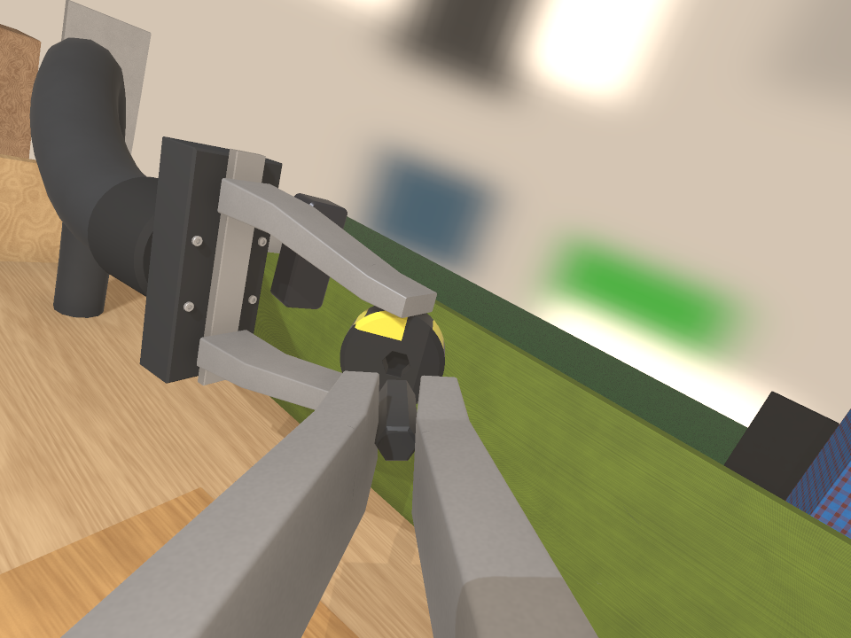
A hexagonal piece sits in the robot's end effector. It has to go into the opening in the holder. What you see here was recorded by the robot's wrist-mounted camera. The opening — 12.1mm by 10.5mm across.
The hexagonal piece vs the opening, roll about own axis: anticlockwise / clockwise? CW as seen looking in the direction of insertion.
Anticlockwise

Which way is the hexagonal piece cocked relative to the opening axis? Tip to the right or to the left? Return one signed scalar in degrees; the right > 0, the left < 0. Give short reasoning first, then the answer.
Tip at (396, 393)
20 mm back along its center line: (397, 431)
If it were straight, that would be at (388, 429)
The difference has a component of 8.5 px to the right
At about 4.17 px/mm, that's 8.5 / 4.17 = 2.0 mm
Its tail end leans asin(2.0 / 20) = 6° that way, so its tip points to the left
Answer: -6

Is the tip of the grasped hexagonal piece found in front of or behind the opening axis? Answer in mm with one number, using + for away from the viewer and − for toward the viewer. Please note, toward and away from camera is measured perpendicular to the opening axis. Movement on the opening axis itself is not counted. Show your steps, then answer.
Tip at (396, 393), opening at (396, 364)
Gap along the axis ≈ 64.9 mm
Pushed straight in, it lands at (411, 323)
Its miss has a component of 43.1 px toward the viewer
Scale that way ≈ 2.31 px/mm
Offset = 43.1 / 2.31 = 18.7 mm
Answer: -18.7
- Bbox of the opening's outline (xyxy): [382, 351, 410, 377]
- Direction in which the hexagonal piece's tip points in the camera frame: [-0.06, -0.31, 0.95]
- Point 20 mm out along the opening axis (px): (391, 384)
